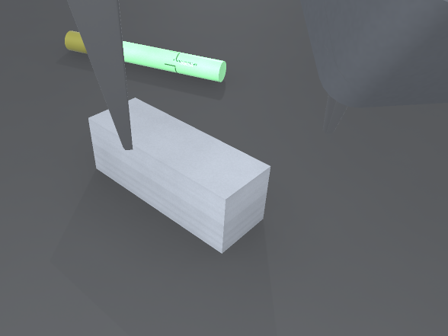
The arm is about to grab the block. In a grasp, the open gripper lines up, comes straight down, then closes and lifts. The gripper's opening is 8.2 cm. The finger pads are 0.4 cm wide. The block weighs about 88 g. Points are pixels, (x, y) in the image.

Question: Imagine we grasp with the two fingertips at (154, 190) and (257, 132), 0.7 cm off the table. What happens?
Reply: A finger hits the block on the way in.
